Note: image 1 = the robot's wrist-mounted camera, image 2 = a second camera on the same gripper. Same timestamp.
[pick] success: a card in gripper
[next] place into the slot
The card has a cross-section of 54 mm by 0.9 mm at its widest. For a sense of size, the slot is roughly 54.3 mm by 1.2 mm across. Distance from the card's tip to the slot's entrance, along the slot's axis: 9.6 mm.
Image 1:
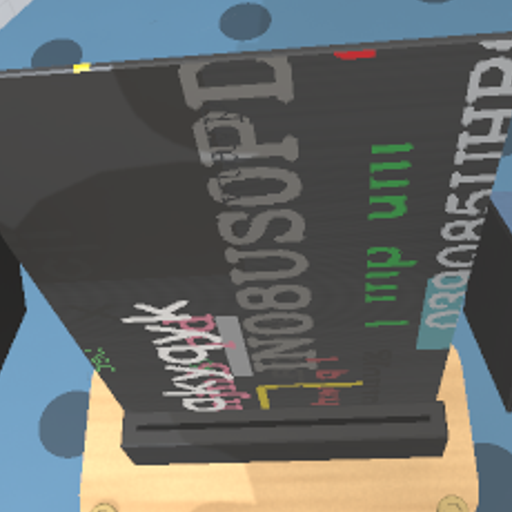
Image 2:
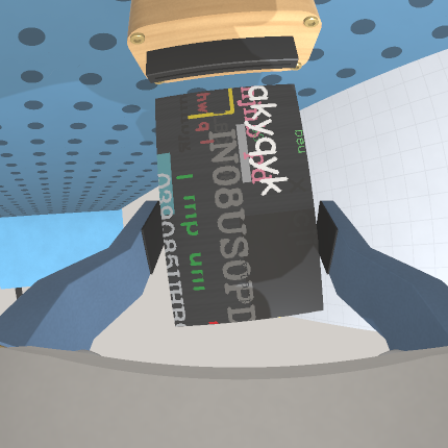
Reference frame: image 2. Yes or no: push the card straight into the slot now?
Yes. It's lined up and straight, so push it straight in.
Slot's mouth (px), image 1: (281, 423)
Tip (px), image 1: (277, 406)
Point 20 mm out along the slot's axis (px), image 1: (272, 383)
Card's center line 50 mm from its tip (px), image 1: (247, 265)
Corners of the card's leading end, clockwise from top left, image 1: (133, 408), (426, 398), (427, 403), (133, 413)
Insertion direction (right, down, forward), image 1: [0.11, 0.51, 0.85]
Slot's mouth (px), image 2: (222, 68)
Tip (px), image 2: (224, 89)
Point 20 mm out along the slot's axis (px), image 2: (227, 113)
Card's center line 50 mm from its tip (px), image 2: (238, 219)
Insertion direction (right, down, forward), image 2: [-0.11, -0.99, 0.04]
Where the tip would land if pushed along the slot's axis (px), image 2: (222, 68)
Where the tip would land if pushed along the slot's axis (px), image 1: (281, 423)
